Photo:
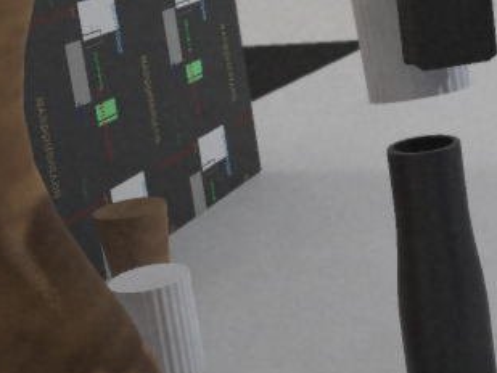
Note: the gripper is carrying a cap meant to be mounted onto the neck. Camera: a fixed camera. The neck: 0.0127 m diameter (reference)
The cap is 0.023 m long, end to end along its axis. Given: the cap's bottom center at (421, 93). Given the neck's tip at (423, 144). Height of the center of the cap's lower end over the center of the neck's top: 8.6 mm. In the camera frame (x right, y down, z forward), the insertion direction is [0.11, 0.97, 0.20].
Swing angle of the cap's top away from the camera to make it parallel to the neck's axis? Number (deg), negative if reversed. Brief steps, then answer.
If it were straight, the cap would be seen about 78° from end-on
It's seen about 85° from end-on
Its top leans 85 - 78 = 7° further from the camera, so its bottom points nearer to the camera
Answer: -7
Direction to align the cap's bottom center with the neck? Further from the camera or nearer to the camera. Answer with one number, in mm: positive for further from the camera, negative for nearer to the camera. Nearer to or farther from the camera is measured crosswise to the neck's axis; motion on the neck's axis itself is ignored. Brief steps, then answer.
Bottom at (421, 93), neck at (423, 144)
Gap along the axis ≈ 8.6 mm
Pushed straight on, it lands at (427, 142)
Its miss has a component of 1.1 px further from the camera
Scale that way ≈ 1.43 px/mm
Offset = 1.1 / 1.43 = 0.8 mm
Answer: -0.8
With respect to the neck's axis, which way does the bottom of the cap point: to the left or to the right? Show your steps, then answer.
Bottom at (421, 93)
10 mm back along its center line: (410, 35)
If it were straight, that would be at (413, 35)
The difference has a component of 3.0 px to the left
At about 5.97 px/mm, that's 3.0 / 5.97 = 0.5 mm
Its top leans asin(0.5 / 10) = 3° that way, so its bottom points to the right
Answer: right
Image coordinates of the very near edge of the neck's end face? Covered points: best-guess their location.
(424, 153)
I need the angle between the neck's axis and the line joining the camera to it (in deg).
76°
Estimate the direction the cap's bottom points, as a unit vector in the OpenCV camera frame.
[0.17, 0.98, 0.09]
